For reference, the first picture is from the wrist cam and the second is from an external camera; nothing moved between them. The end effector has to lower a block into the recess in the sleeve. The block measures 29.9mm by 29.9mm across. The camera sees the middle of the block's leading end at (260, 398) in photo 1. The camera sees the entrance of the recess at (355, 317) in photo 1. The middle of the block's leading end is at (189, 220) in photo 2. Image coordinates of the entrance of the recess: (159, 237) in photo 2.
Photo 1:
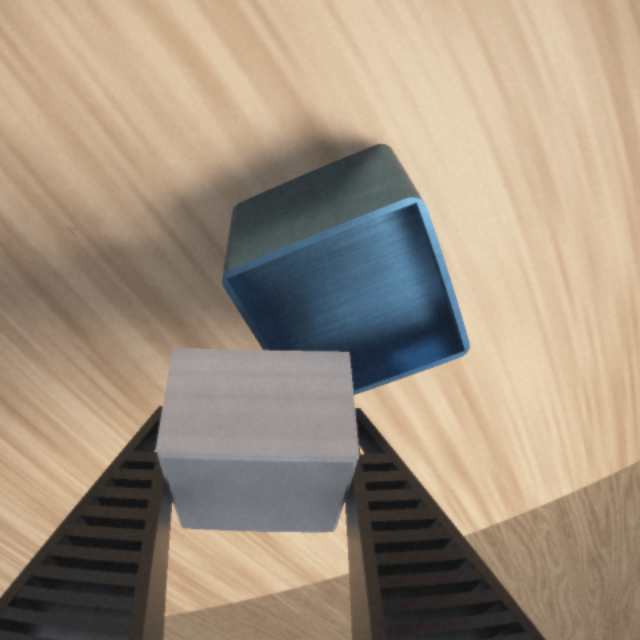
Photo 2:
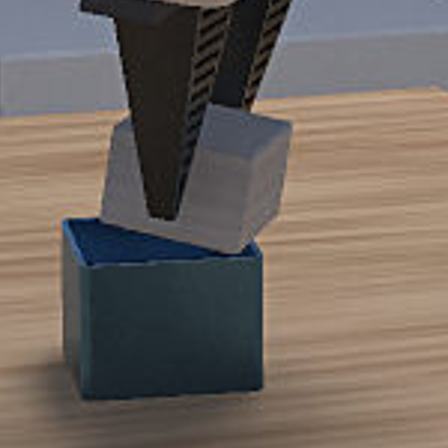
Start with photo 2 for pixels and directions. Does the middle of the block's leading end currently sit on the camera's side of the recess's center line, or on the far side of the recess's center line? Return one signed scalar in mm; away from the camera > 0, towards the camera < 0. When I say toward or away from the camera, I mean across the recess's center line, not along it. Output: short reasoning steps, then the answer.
Photo 2: leading end at (189, 220), recess at (159, 237)
Photo 1: leading end at (260, 398), recess at (355, 317)
Let g be the gap along the axis, d the offset away from photo 2's camera, and s the offset to the right in photo 2
s ≈ 6.4 mm
In photo 2 it looks 3.5 mm out along the axis: 0.96 g + 0.27 d = 3.5
In photo 1 it looks -20.6 mm across the axis (right is positive): 1.0 d + 0.04 s = -20.6
Solving: g = 9.5 mm, d = -20.9 mm
Answer: -20.9
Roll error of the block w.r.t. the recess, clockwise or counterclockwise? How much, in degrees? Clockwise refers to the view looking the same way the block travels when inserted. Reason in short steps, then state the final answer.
Across its leading end, its midline runs from (125, 204) to (255, 235)
Matched to the recess, that would run from (122, 214) to (256, 225)
So it's rolled about 27° clockwise
Answer: Clockwise, 27 degrees
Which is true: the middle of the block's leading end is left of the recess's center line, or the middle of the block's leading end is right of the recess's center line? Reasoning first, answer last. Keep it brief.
Leading end at (189, 220), recess at (159, 237)
Gap along the axis ≈ 9.5 mm
Pushed straight in, it lands at (190, 264)
Its miss has a component of 30.5 px right
Scale that way ≈ 4.74 px/mm
Offset = 30.5 / 4.74 = 6.4 mm
Answer: Right
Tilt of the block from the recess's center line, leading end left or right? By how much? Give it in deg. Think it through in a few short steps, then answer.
Leading end at (189, 220)
20 mm back along its center line: (204, 128)
If it were straight, that would be at (189, 125)
The difference has a component of 15.1 px right
At about 4.86 px/mm, that's 15.1 / 4.86 = 3.1 mm
Its rear end leans asin(3.1 / 20) = 9° that way, so its leading end points left
Answer: Left, 9 degrees
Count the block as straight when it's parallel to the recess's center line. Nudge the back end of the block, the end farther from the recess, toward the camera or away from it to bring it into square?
Away from it
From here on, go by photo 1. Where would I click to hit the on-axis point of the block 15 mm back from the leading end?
(258, 468)
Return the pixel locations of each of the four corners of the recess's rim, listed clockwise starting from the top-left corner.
(226, 279), (416, 202), (465, 350), (306, 406)
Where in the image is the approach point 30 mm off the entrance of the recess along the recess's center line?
(379, 436)
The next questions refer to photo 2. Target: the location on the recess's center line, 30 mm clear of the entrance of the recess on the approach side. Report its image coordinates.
(158, 101)
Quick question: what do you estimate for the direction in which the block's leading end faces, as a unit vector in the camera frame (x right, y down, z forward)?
[-0.15, 0.96, 0.22]
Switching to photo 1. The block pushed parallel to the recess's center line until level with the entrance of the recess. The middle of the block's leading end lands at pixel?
(261, 365)
